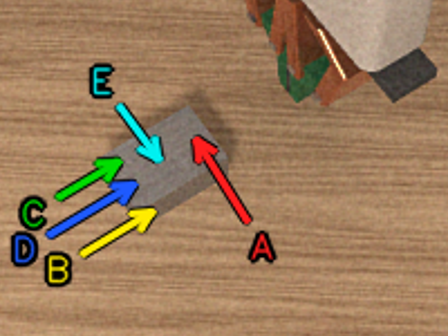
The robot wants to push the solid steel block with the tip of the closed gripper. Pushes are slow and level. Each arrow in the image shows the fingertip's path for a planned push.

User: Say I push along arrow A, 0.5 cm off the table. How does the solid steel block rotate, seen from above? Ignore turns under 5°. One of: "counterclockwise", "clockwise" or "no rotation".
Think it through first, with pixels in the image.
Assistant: The push goes from (247, 220) to (197, 140).
In the image, it goes mostly up.
The center of mass is at (164, 166).
The push's line passes right of the center of mass.
Pushing up, right of the center of mass, turns it counterclockwise.
Answer: counterclockwise
